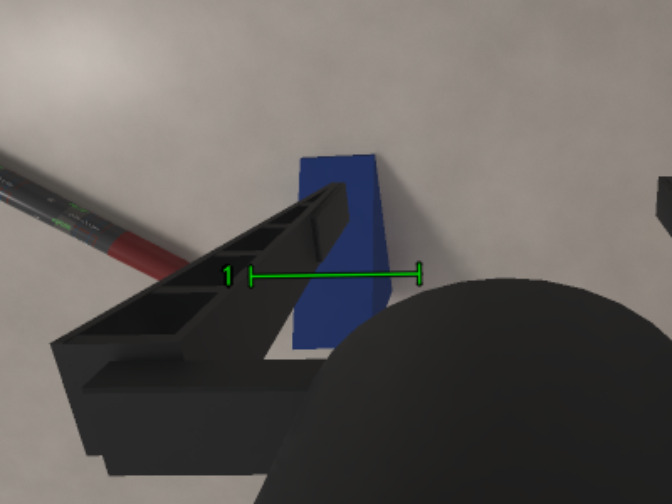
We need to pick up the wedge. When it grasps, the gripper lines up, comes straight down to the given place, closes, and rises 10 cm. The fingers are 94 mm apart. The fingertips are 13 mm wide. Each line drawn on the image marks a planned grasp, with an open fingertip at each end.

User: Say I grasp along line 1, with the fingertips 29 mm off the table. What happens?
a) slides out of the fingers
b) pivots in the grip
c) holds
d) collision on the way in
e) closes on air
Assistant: c
